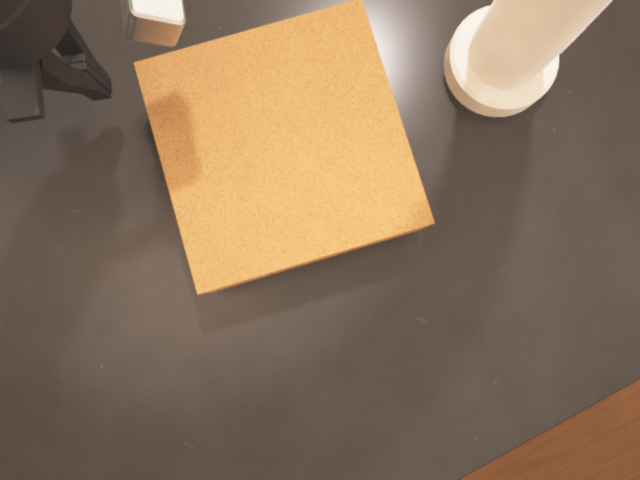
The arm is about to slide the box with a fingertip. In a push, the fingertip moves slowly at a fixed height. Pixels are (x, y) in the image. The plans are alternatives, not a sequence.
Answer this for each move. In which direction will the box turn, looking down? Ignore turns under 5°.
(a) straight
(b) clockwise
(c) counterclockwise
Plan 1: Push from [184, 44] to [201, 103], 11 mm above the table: c
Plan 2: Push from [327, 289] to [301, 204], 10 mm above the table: a
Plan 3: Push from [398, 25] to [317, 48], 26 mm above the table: c
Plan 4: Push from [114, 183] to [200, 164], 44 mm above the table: a
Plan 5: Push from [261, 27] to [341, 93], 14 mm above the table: b
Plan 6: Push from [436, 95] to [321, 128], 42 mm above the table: a
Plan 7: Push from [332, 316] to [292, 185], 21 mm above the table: a
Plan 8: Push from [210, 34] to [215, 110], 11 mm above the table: c
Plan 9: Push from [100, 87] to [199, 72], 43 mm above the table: b
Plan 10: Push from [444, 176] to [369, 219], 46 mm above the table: b
